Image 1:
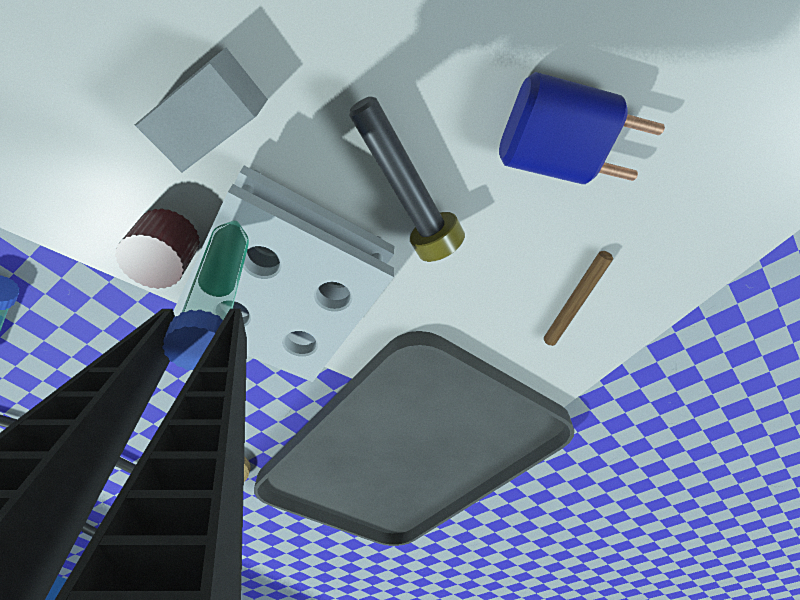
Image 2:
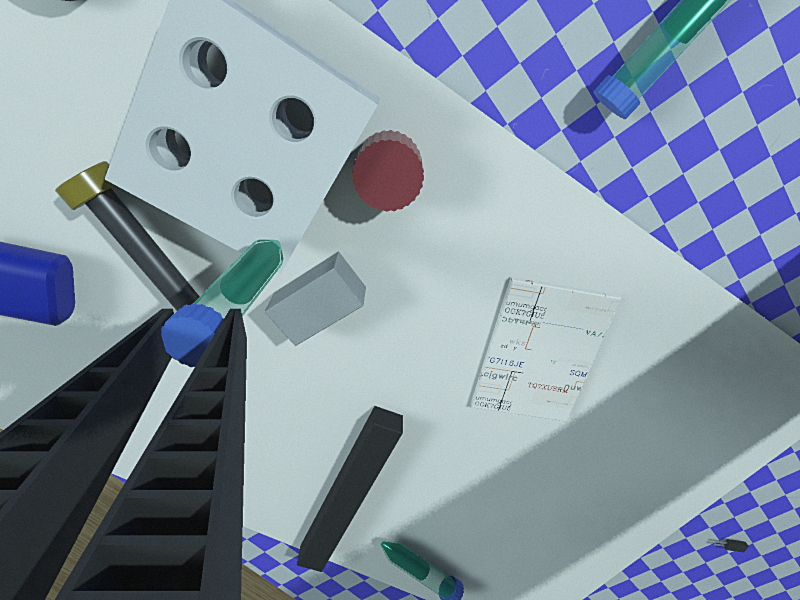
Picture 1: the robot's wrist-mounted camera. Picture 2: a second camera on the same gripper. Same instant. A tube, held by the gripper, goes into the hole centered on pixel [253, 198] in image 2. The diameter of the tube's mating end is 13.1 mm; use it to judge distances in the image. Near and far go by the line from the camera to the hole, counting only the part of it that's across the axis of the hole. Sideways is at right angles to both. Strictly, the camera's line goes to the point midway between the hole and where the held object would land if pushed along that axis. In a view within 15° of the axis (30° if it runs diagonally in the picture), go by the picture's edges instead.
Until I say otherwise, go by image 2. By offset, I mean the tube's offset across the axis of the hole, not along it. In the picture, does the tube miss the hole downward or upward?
It misses downward in the picture.

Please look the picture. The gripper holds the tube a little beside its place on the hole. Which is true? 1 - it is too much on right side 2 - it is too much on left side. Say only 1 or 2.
1

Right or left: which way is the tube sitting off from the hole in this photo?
right

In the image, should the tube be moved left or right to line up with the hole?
Left

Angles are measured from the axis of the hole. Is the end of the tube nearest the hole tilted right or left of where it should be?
right

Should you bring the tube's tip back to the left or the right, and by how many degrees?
The left, 6°

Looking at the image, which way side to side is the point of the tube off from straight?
Right
